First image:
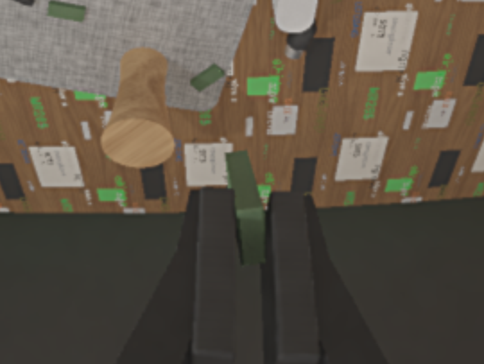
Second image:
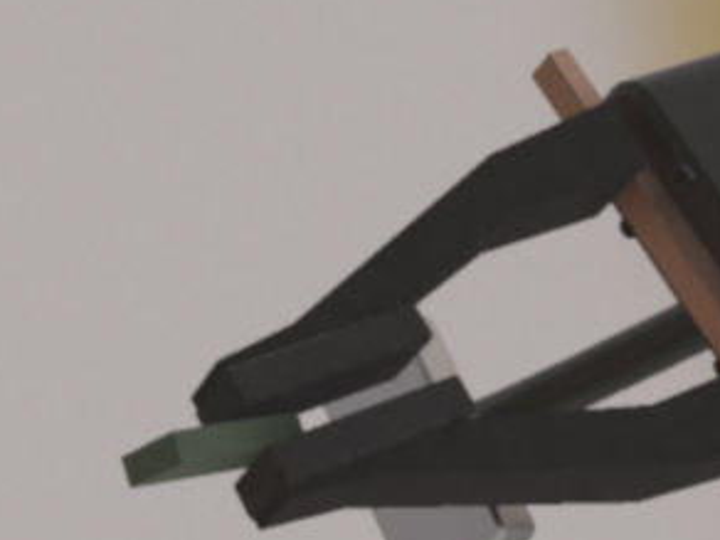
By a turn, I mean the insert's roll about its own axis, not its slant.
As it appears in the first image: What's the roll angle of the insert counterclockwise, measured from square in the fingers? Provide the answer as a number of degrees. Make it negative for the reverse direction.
10

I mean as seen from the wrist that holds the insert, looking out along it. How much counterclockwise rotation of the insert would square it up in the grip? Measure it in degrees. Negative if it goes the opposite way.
-10

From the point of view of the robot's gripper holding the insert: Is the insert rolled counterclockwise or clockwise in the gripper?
counterclockwise
